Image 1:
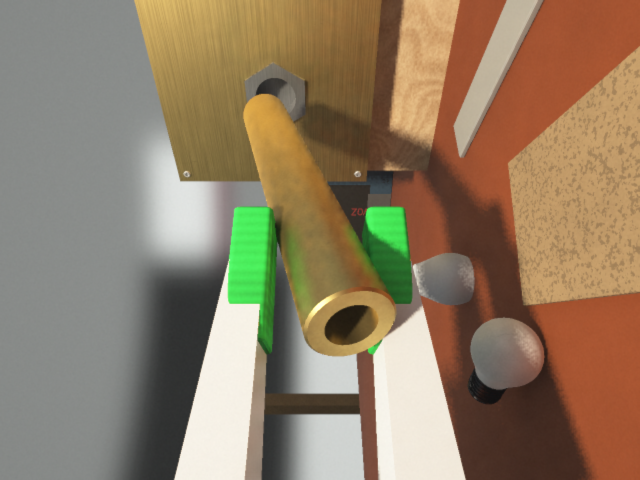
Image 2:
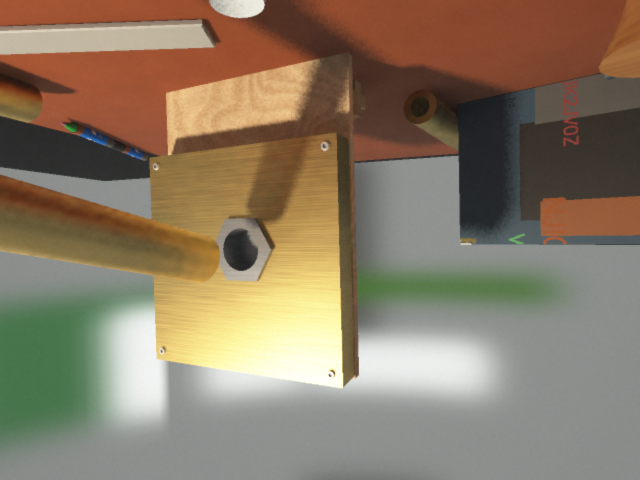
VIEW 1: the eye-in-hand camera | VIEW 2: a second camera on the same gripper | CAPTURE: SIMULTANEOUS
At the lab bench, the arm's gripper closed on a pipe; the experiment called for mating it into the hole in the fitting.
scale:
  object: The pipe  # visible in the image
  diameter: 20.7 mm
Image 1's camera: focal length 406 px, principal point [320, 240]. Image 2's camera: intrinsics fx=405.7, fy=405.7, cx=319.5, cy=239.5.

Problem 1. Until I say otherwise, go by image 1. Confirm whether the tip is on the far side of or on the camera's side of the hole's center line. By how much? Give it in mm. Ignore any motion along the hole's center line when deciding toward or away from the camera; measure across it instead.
0.4 mm to the camera's side
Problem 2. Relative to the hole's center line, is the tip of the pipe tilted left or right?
Left
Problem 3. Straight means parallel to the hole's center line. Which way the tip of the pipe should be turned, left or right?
It should be turned to the right.
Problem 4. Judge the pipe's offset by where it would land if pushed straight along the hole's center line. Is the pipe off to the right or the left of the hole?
It's off to the left.
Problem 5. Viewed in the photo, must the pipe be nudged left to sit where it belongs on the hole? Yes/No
No
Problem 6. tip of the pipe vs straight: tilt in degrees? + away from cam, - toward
+8°
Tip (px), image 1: [265, 115]
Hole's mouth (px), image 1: [275, 98]
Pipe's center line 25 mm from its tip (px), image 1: [272, 134]
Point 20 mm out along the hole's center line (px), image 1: [272, 113]
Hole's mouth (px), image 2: [240, 249]
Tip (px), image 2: [202, 259]
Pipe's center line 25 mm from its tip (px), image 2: [155, 248]
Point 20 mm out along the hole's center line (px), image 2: [213, 252]
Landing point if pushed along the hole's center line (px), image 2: [238, 255]
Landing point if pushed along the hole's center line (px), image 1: [270, 95]
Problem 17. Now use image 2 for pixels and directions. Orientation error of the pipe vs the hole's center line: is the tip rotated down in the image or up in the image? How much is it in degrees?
14° down
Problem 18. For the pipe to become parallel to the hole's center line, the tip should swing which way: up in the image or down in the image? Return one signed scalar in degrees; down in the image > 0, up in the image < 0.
-14
